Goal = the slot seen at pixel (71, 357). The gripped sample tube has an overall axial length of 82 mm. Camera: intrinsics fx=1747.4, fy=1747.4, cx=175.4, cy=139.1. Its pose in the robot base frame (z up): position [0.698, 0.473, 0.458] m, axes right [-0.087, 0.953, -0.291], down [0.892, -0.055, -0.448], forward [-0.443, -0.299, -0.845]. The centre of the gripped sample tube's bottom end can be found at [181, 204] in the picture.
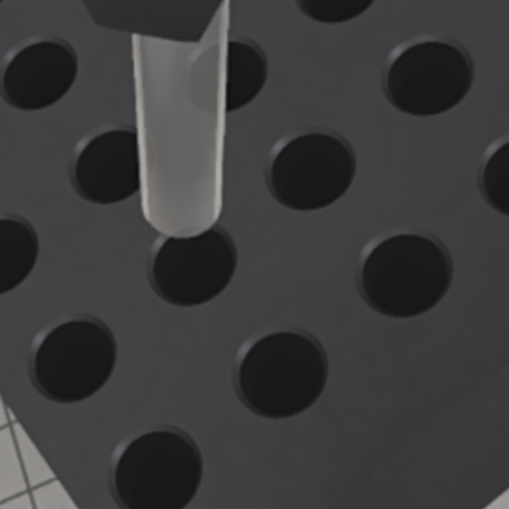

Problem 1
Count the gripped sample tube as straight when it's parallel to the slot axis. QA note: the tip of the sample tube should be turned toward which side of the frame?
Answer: Right

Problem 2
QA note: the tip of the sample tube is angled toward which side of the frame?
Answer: Left

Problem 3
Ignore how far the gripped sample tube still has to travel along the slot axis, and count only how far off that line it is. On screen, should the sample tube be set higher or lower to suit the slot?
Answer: lower

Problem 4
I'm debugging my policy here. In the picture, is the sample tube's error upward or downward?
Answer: Upward
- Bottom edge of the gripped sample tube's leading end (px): [181, 237]

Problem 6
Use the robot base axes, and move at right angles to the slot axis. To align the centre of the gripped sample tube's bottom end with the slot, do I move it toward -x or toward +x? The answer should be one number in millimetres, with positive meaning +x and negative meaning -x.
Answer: 8

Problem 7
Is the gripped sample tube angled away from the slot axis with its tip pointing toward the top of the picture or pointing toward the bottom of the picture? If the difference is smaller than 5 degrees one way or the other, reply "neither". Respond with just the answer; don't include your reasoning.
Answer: neither

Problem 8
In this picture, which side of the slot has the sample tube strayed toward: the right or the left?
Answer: It has strayed toward the right.

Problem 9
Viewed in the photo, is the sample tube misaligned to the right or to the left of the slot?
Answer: Right
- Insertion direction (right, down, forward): [0.29, 0.45, 0.85]
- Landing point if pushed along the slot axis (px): [249, 302]
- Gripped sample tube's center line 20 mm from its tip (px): [180, 134]

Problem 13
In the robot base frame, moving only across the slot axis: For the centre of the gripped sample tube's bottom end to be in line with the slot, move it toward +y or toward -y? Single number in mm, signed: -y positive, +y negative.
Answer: 28

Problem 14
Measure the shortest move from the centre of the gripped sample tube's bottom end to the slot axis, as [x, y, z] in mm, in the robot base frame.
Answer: [8.2, -27.7, 0.0]
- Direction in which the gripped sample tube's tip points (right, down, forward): [0.01, 0.47, 0.88]

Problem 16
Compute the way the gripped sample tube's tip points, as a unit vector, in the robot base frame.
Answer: [0.03, -0.28, -0.96]

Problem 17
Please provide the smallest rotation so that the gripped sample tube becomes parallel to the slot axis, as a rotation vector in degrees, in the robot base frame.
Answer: [16, 2, 0]
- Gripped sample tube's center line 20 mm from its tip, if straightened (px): [135, 137]
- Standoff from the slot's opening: 35 mm
